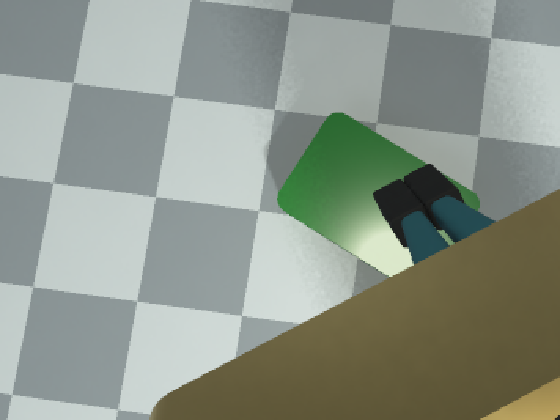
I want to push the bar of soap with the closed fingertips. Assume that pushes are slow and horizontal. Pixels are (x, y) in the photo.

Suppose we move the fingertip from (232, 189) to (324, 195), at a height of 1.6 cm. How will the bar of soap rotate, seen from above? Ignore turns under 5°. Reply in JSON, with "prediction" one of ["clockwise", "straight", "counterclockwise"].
{"prediction": "straight"}
